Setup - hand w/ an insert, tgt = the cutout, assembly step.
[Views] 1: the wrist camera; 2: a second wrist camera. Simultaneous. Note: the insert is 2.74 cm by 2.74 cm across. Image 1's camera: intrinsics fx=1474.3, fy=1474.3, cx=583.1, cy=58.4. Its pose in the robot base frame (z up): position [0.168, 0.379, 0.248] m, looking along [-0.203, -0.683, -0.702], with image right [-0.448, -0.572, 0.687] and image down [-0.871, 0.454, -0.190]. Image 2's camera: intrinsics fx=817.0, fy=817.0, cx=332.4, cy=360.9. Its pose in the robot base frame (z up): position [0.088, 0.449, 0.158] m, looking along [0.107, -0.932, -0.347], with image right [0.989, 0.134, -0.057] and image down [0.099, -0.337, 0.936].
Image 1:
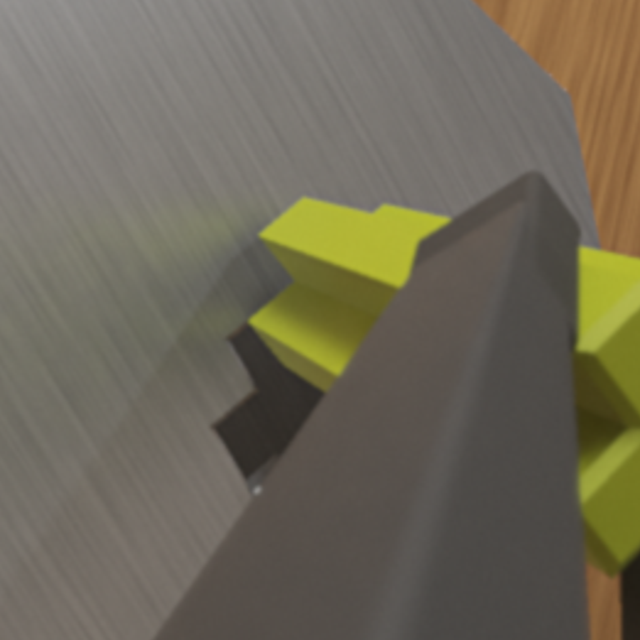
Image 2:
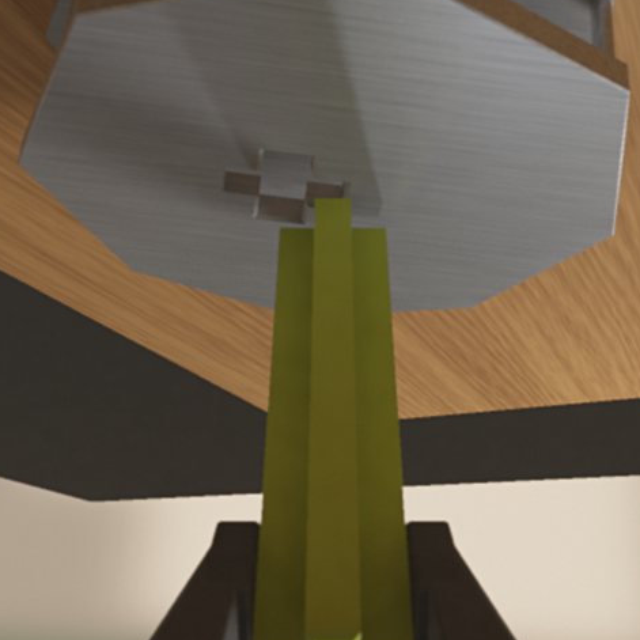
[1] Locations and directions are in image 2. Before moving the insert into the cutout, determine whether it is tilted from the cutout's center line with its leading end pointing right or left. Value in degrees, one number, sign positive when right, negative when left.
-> -1.7
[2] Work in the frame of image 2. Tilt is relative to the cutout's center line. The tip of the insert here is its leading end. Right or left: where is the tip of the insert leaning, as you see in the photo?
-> left
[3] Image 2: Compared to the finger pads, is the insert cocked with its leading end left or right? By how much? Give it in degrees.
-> 0.0 degrees
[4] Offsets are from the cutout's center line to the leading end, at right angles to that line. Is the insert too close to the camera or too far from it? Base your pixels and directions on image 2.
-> Too far
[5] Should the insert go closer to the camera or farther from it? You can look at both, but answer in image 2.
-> Closer
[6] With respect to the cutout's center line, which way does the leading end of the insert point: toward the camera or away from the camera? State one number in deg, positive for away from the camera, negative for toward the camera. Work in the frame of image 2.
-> 20.7
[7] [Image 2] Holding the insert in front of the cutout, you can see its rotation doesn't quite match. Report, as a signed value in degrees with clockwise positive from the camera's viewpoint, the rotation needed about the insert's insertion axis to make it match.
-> +8.3 degrees
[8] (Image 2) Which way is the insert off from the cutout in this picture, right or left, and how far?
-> Right, 13.5 mm
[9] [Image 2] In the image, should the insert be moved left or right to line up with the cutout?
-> Left
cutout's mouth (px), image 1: (308, 398)
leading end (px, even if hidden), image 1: (332, 282)
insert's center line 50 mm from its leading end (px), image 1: (445, 328)
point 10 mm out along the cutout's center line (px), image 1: (344, 396)
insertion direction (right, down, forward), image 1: [-0.69, 0.19, 0.70]
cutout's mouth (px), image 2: (283, 189)
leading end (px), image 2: (332, 237)
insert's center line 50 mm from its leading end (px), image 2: (332, 385)
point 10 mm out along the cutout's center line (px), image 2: (280, 224)
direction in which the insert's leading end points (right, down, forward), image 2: [0.00, -0.76, 0.65]
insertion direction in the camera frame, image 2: [0.06, -0.94, 0.35]
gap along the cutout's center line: 6.2 mm
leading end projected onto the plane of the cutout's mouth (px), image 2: (334, 216)
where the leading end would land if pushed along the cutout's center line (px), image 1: (310, 285)
